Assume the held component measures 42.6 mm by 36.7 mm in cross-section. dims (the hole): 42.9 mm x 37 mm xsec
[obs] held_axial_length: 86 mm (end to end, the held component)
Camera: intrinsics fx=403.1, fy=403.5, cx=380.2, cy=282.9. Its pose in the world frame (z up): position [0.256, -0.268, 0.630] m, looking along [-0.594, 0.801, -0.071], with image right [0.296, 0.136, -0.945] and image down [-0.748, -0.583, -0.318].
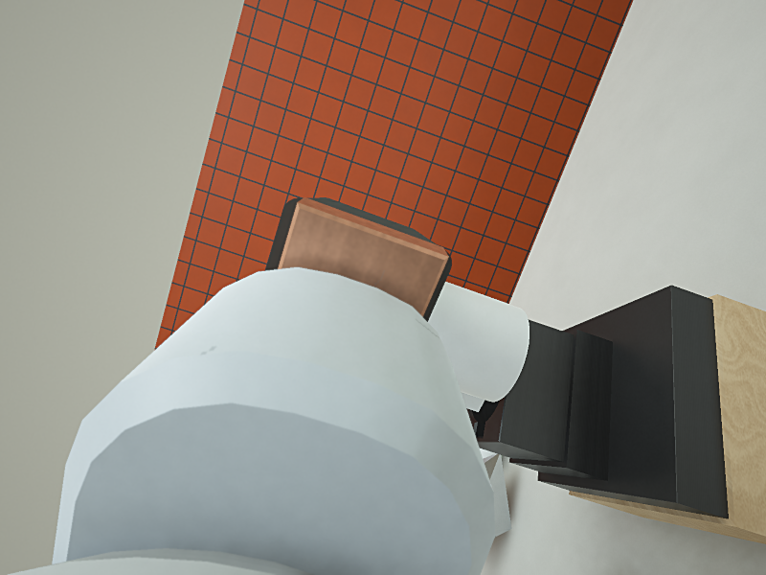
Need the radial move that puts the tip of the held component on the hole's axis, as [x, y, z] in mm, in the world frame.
[-33.2, 16.4, 0.0]
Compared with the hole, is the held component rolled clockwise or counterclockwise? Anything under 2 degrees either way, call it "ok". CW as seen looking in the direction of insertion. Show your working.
Across its leading end, its midline runs from (478, 398) to (527, 303)
Matched to the hole, that would run from (493, 410) to (510, 302)
So it's rolled about 42° clockwise
So: clockwise
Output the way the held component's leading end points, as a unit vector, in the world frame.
[-0.02, 0.01, -1.00]
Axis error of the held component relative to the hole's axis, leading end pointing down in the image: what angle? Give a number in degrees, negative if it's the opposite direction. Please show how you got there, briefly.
Leading end at (502, 353)
20 mm back along its center line: (453, 336)
If it were straight, that would be at (452, 336)
The difference has a component of 0.5 px up in the image
At about 2.69 px/mm, that's 0.5 / 2.69 = 0.2 mm
Its tail end leans asin(0.2 / 20) = 1° that way, so its leading end points down in the image
So: 1
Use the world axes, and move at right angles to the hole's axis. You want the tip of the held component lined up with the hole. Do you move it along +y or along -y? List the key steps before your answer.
Move down in the image ≈ 13.0 mm, along [-0.73, -0.68, 0.00]
Move farther from the camera ≈ 34.7 mm, along [-0.68, 0.73, 0.00]
y: 13.0 × -0.68 + 34.7 × 0.73 = 16.5 mm
So: +y
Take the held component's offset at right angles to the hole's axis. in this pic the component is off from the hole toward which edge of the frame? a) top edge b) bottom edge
a
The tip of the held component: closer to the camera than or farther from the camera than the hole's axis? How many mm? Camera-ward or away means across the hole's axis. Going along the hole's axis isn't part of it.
closer, 34.7 mm
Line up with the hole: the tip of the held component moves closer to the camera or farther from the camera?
farther
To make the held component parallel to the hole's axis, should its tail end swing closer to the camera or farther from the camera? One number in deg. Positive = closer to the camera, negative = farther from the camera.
-1
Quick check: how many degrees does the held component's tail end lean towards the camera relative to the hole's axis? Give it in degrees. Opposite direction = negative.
1
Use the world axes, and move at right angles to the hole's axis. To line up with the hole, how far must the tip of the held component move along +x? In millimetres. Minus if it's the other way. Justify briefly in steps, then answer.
Move down in the image ≈ 13.0 mm, along [-0.73, -0.68, 0.00]
Move farther from the camera ≈ 34.7 mm, along [-0.68, 0.73, 0.00]
x: 13.0 × -0.73 + 34.7 × -0.68 = -33.1 mm
So: -33.1
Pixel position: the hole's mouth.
(486, 381)
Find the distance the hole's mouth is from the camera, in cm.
19.7 cm
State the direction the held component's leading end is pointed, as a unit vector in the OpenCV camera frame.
[0.94, 0.33, 0.09]
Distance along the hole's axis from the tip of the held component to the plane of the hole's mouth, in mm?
11.1 mm
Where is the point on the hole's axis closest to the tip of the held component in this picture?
(464, 374)
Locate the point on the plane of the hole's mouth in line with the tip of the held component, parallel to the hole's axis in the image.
(529, 362)
